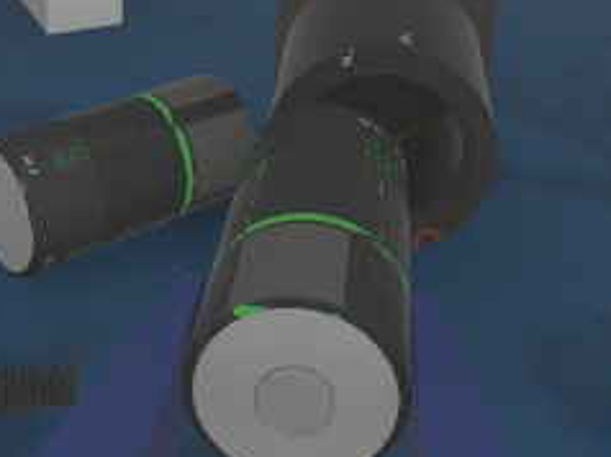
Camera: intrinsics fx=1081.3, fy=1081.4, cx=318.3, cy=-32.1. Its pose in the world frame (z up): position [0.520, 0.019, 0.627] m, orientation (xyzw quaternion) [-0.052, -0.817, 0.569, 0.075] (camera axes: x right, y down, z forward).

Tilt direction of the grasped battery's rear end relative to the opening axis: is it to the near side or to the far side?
near side
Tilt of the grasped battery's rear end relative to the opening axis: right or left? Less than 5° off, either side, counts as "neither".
neither
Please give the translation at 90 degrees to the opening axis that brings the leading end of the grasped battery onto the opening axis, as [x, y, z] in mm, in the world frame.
[-8.5, 2.0, -1.9]
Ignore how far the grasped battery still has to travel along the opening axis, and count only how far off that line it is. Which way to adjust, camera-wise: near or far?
Far.
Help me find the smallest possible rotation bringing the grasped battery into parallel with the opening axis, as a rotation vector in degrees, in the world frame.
[-2, 0, 1]
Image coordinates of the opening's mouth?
(380, 153)
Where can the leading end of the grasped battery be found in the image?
(325, 177)
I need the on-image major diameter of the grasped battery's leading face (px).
166
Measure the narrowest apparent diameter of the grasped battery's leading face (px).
146
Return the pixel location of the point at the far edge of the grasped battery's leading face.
(321, 249)
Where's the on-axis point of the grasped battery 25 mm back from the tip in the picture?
(312, 269)
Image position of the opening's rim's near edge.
(385, 79)
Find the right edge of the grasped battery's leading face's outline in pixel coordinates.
(408, 184)
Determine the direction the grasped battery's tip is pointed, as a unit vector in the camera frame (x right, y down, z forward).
[0.07, -0.31, 0.95]
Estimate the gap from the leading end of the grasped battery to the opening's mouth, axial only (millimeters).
12.3
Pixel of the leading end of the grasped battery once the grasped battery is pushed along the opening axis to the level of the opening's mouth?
(329, 139)
